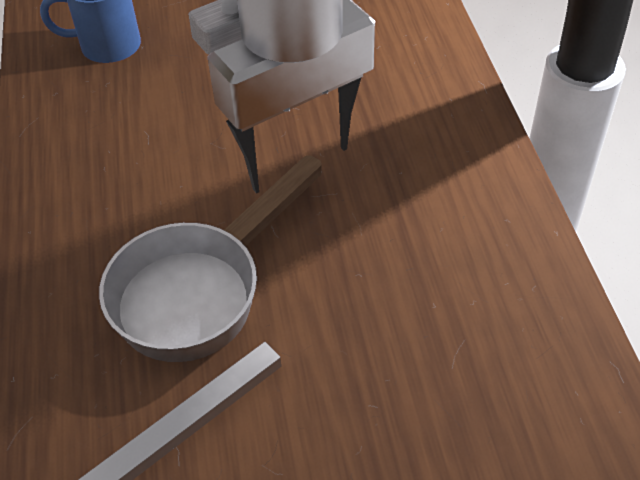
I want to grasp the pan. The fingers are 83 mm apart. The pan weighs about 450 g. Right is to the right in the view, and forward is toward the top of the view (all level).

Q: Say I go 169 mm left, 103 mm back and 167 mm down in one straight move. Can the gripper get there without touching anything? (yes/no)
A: no
